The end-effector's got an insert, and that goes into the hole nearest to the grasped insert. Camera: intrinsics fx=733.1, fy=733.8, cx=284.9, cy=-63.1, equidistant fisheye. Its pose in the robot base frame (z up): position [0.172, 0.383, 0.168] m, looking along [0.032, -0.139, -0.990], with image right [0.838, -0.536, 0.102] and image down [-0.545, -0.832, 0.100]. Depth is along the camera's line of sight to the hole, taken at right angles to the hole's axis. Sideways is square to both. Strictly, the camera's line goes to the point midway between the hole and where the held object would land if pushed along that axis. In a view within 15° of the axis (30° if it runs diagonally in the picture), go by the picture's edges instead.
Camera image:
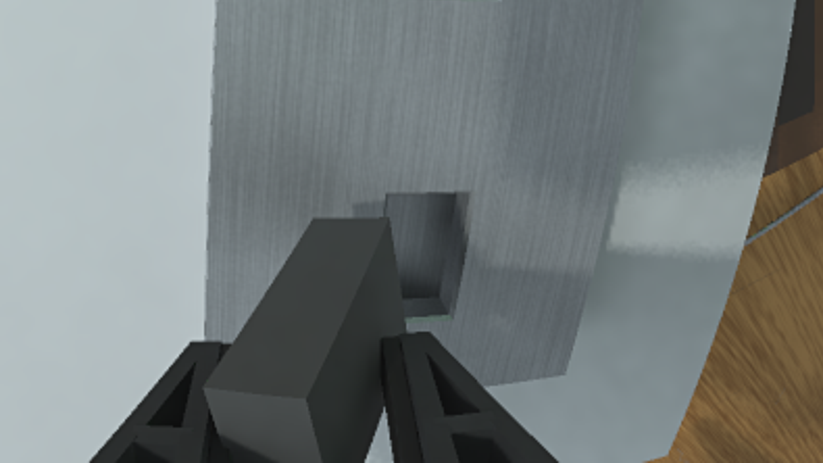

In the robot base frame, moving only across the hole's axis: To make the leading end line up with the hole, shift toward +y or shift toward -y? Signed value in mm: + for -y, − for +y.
+10.7

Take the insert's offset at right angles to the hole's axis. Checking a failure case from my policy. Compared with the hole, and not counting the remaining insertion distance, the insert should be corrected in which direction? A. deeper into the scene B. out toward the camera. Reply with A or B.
A

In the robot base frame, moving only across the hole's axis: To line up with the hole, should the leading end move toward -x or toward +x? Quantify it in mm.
+x, 7.3 mm

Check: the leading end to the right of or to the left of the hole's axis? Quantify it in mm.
left, 8.9 mm

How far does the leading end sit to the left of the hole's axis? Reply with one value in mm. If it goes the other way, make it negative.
+8.9

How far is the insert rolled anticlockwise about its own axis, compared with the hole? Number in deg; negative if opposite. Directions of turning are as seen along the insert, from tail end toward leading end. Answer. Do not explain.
+14

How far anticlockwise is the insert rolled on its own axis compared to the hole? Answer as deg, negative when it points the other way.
+14

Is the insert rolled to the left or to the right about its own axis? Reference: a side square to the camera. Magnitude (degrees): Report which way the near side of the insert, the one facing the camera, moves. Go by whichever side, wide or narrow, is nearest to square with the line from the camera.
left, 27°

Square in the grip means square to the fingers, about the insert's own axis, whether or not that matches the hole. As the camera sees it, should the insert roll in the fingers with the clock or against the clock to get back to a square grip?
with the clock

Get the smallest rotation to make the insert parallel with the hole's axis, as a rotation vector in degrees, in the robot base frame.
[11, 23, 0]

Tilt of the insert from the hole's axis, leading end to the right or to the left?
right

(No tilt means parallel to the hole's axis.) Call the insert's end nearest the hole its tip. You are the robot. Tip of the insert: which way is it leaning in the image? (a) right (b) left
a

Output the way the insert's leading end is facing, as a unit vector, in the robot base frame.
[0.39, -0.18, -0.90]

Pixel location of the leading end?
[361, 281]

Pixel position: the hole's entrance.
[421, 261]

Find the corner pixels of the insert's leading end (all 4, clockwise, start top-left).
[312, 218], [389, 217], [408, 338], [336, 336]

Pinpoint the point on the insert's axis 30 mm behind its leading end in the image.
[286, 438]

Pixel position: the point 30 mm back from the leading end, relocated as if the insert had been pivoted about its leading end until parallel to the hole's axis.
[419, 431]

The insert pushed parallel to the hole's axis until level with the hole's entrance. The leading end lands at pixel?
[346, 239]

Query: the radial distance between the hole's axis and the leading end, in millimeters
13.0 mm
